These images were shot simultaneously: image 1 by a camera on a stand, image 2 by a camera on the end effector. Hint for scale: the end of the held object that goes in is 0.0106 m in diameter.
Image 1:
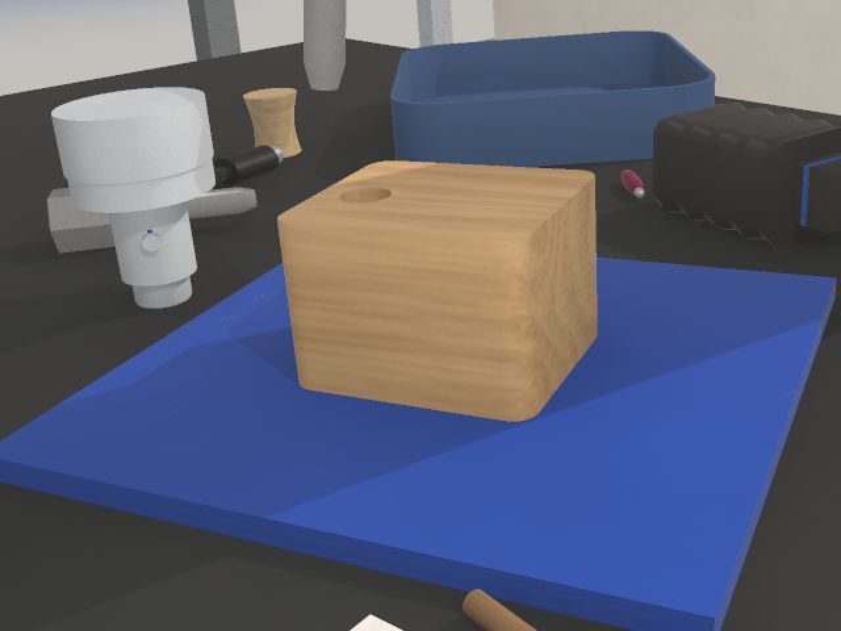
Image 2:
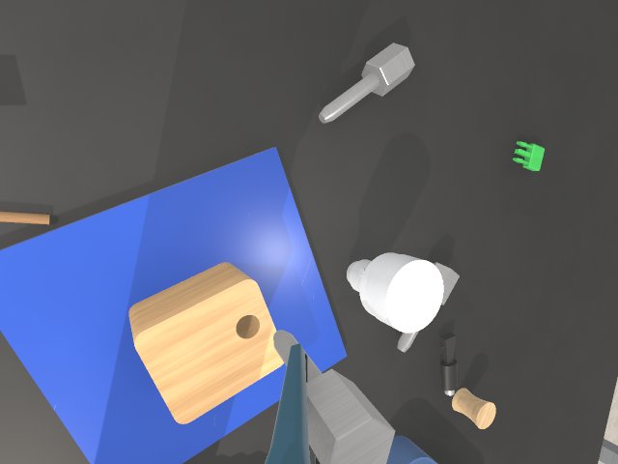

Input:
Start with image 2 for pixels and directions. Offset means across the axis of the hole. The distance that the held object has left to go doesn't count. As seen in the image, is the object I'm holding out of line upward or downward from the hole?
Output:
upward

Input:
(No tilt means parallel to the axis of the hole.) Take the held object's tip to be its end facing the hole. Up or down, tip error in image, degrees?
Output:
Up 6°

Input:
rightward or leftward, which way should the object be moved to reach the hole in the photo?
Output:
leftward

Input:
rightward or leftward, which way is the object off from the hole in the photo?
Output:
rightward

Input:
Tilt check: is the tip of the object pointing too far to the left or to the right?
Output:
right

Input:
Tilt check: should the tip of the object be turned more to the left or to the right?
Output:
left
